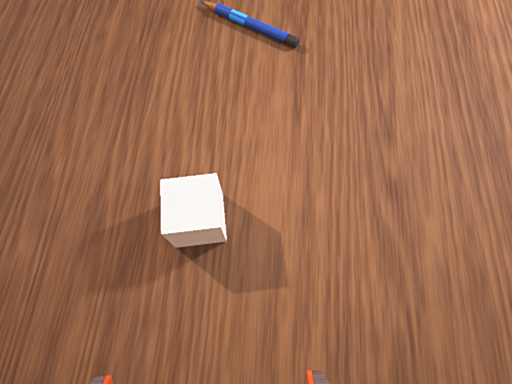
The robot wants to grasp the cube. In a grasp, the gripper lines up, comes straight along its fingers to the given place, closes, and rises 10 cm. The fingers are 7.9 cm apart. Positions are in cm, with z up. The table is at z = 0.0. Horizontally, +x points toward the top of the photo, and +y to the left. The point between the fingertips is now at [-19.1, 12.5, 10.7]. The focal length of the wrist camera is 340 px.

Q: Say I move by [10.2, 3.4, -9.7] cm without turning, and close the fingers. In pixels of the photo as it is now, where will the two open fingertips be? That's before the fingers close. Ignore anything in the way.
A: [141, 216] and [241, 213]

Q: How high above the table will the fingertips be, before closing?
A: 1.0 cm

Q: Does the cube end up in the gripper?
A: Yes
